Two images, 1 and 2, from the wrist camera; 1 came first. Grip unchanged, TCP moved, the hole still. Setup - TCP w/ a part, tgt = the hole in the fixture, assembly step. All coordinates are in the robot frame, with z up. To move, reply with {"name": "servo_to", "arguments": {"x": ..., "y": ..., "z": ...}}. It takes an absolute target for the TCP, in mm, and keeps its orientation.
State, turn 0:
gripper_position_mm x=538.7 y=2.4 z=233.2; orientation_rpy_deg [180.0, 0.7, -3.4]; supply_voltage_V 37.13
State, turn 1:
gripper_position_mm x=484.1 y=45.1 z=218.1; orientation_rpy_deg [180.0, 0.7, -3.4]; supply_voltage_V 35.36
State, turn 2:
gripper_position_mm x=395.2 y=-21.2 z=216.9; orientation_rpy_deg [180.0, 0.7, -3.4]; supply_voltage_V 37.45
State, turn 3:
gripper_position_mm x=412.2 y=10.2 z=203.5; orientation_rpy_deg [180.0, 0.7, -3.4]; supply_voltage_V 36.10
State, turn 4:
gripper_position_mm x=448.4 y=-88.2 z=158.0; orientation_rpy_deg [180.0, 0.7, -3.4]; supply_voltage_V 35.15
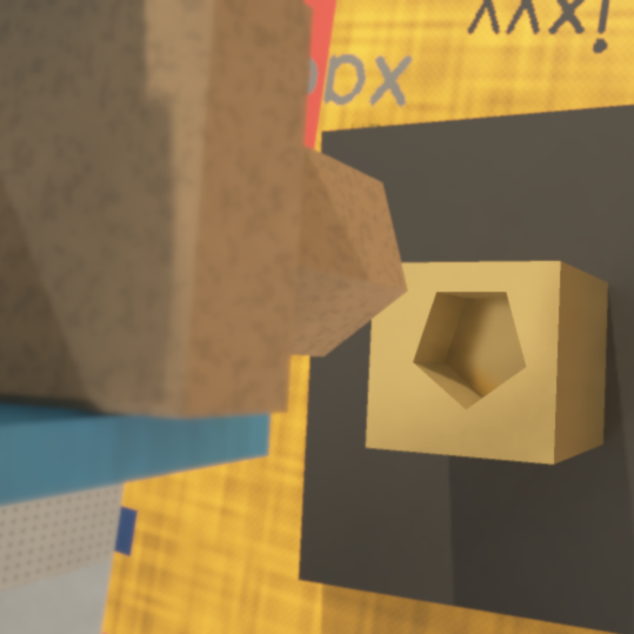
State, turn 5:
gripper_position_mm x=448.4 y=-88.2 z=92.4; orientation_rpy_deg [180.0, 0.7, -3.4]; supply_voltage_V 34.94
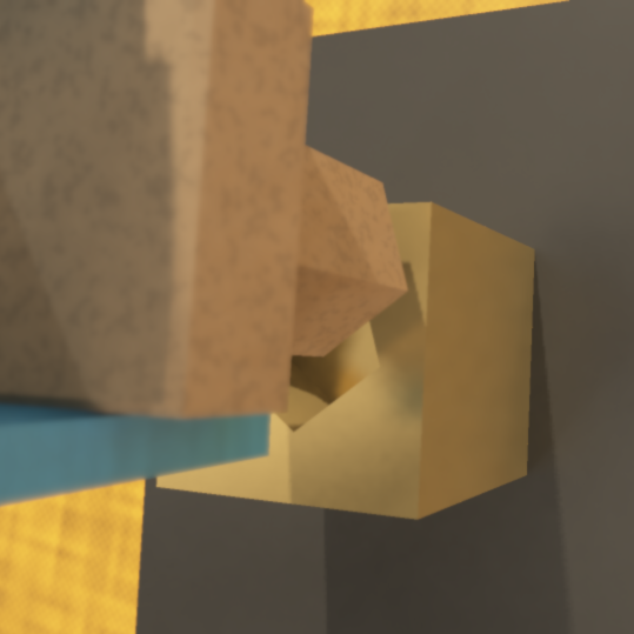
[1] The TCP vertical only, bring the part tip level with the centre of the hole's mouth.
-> {"name": "servo_to", "arguments": {"x": 448.4, "y": -88.2, "z": 85.7}}
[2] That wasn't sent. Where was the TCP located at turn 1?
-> x=484.1 y=45.1 z=218.1
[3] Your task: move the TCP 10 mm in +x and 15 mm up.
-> {"name": "servo_to", "arguments": {"x": 458.4, "y": -88.2, "z": 107.4}}
